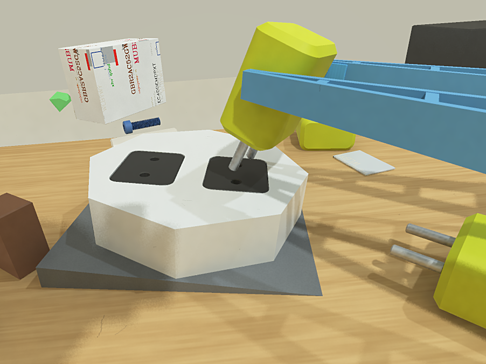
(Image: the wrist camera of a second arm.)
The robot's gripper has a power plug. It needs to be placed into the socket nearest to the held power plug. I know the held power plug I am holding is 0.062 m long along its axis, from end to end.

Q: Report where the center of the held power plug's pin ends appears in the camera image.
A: (241, 162)

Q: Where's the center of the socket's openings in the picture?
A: (236, 172)

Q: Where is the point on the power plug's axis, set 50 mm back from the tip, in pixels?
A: (288, 63)

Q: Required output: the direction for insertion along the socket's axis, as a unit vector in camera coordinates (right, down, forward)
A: [-0.04, 0.87, 0.48]

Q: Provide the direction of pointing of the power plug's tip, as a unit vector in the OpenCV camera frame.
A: [-0.34, 0.75, 0.57]

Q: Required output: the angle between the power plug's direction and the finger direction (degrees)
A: 71 deg

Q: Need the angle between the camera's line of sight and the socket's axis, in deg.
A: 64 deg

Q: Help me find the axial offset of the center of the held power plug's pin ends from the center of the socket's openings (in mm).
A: 6.4 mm

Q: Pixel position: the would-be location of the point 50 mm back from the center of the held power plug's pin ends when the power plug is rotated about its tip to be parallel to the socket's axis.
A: (250, 52)

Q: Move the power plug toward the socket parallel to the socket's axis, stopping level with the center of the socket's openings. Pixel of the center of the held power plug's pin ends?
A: (240, 174)

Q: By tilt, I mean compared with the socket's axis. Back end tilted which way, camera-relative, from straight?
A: Toward the camera.

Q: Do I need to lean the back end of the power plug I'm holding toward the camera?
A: No.

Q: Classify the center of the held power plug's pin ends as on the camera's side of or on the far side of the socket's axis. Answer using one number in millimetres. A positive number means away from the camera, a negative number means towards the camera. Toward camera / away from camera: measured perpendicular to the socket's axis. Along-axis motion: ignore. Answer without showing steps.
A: -1.5

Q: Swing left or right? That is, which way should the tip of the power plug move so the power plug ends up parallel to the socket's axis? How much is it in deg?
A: right, 18 deg

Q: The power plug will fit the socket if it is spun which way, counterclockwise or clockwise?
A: counterclockwise

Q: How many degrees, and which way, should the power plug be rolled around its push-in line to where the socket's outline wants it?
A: 25° counterclockwise.

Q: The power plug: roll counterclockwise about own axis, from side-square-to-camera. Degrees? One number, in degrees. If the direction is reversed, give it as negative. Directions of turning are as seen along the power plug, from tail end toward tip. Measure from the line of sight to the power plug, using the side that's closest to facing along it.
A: -16
